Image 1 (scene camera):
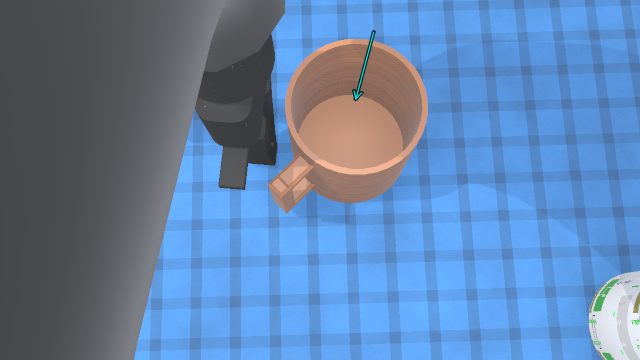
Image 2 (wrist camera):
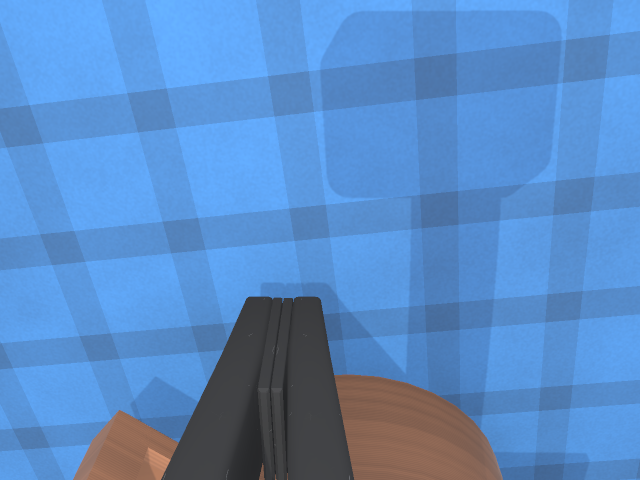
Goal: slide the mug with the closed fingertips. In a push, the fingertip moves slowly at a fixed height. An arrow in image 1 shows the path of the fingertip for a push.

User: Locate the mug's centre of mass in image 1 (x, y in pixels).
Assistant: (346, 137)
